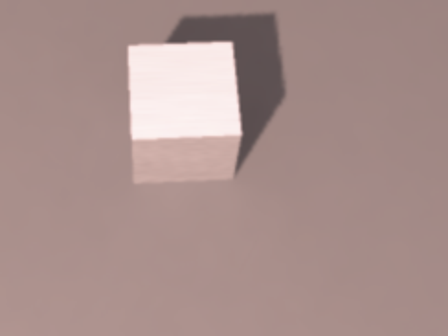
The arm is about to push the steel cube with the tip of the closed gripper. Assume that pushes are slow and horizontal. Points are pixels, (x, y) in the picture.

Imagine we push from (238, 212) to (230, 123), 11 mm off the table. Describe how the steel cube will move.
It slides, and turns counterclockwise by about 50° (seen from above).

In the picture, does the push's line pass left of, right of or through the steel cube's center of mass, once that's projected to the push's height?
Right of it

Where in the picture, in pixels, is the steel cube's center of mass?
(181, 114)

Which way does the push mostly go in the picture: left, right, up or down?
up
